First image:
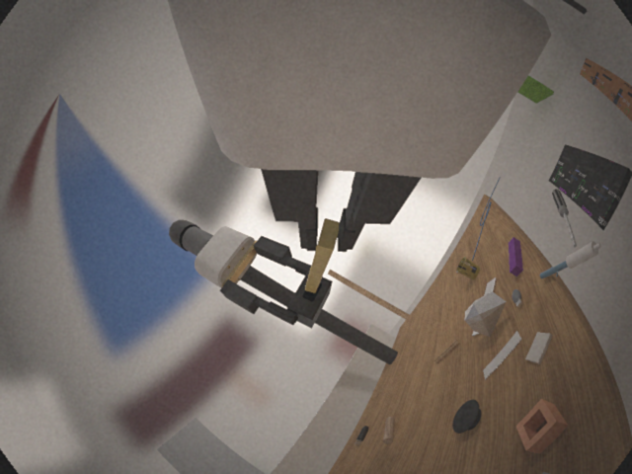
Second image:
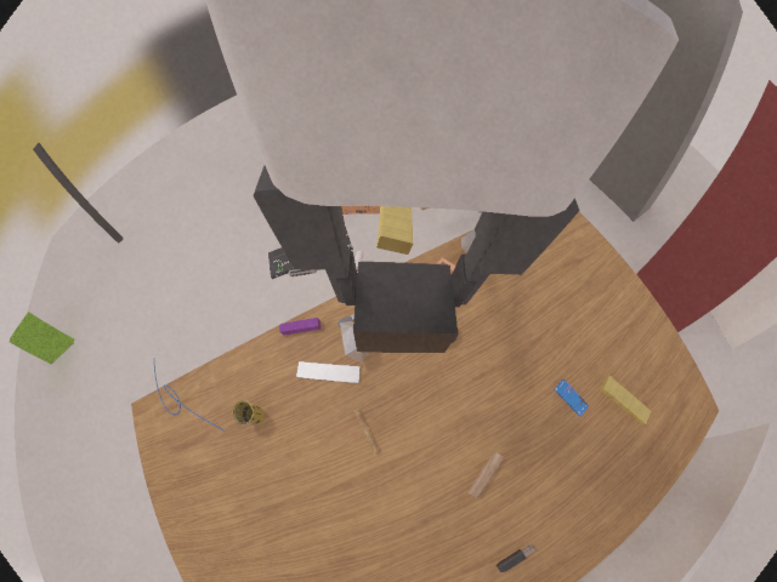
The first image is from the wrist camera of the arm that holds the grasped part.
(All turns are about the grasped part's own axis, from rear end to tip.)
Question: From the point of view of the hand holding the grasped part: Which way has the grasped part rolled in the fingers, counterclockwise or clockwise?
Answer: clockwise

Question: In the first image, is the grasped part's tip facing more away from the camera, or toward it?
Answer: away

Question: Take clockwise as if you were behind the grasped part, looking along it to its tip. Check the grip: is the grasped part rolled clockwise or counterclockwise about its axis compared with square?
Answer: clockwise

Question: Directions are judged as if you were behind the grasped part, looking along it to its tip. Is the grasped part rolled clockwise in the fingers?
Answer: yes
